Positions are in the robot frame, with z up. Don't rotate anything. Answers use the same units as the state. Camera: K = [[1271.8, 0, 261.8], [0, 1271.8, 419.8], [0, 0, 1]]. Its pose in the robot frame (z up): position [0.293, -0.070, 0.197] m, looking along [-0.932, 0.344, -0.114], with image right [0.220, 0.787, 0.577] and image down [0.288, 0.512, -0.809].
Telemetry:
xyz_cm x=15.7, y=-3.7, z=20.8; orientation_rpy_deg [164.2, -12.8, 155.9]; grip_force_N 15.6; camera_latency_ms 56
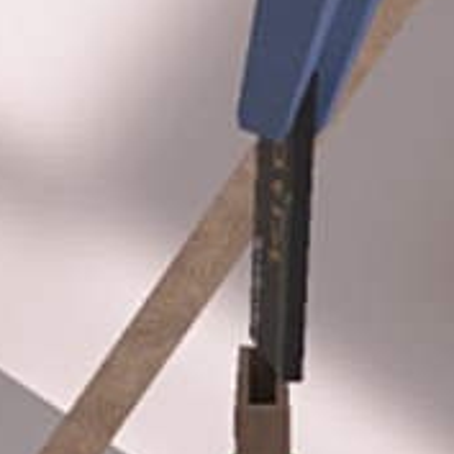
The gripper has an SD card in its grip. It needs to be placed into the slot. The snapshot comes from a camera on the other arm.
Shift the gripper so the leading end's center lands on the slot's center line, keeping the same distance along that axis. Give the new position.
x=15.8, y=-3.8, z=20.7
